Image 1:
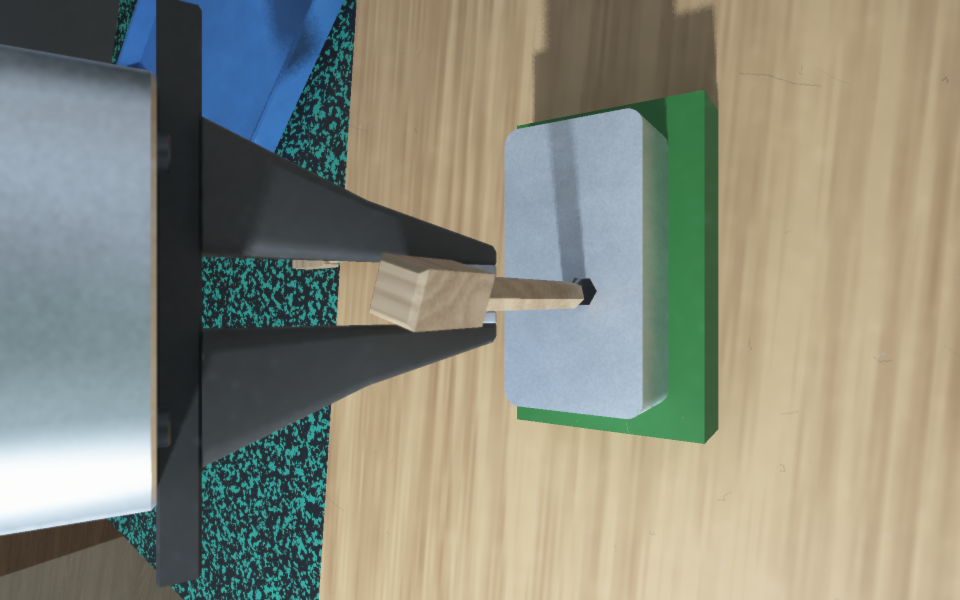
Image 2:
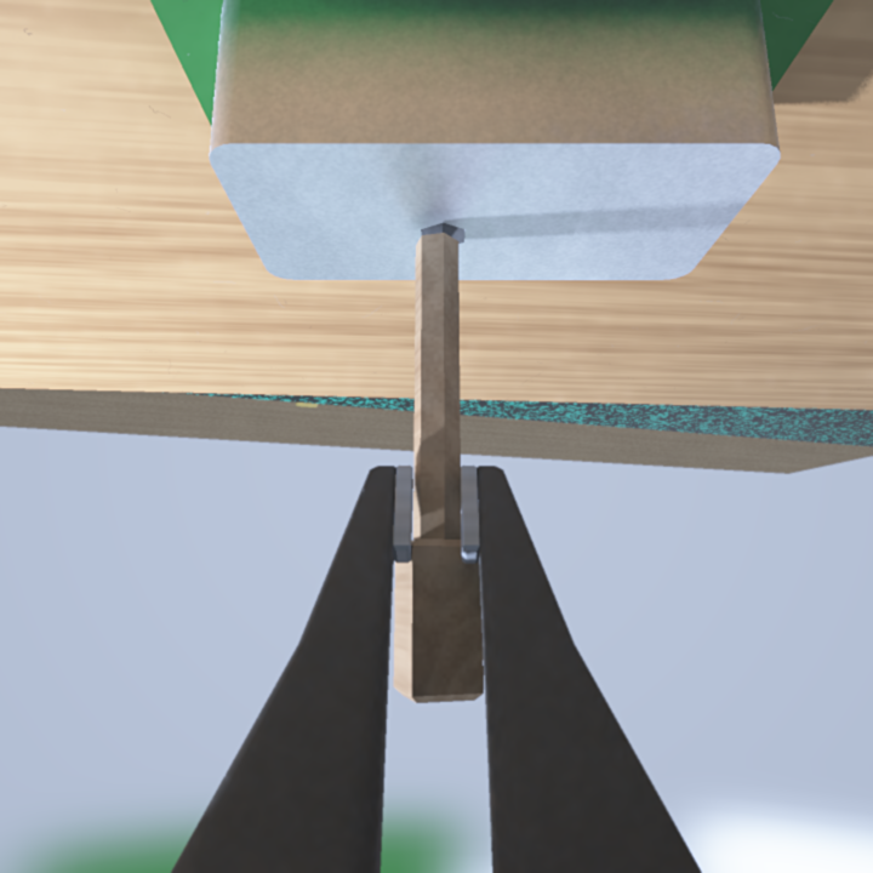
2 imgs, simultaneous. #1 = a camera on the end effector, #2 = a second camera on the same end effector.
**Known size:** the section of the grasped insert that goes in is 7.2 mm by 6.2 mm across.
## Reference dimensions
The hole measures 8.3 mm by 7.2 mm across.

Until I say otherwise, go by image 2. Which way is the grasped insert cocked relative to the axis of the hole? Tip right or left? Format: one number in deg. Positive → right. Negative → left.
0

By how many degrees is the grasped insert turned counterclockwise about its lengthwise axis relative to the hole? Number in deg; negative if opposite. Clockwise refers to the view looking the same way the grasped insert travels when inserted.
-17

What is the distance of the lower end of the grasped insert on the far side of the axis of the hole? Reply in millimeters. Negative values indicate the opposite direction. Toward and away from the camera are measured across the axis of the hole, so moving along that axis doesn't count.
-1.8
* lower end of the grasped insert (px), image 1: x=571, y=295
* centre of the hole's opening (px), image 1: x=581, y=291
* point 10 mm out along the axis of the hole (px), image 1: x=566, y=290
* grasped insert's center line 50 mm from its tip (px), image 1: x=463, y=293
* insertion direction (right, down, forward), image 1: [0.54, 0.00, 0.84]
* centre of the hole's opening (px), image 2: x=443, y=236
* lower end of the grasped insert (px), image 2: x=437, y=243
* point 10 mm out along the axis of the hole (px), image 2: x=443, y=291
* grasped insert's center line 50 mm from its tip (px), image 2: x=437, y=557
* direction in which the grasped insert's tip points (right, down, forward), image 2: [0.00, -0.97, 0.23]
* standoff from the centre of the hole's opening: 2.4 mm
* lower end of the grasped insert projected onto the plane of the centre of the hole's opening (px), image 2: x=437, y=230
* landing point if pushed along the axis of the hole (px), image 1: x=575, y=295
